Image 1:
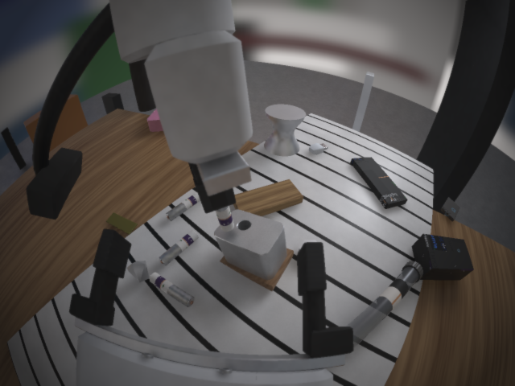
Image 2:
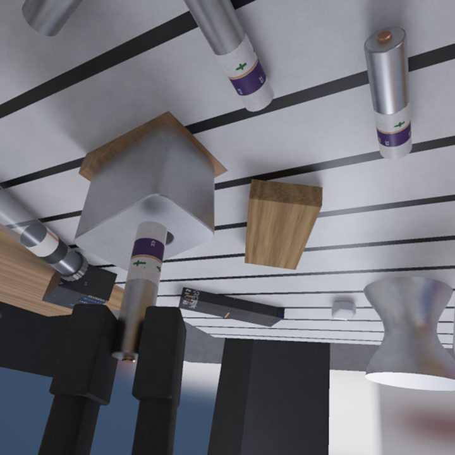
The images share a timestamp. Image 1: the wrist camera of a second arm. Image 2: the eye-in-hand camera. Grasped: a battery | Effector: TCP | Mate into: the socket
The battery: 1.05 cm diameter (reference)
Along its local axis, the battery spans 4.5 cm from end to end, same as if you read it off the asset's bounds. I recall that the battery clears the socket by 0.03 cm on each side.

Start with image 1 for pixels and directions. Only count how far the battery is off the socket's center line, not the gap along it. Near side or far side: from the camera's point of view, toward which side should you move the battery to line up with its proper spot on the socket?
Far side
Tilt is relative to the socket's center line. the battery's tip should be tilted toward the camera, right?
yes
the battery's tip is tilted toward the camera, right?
no
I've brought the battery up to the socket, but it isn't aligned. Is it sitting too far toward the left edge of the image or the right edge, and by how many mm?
The left edge, 13 mm
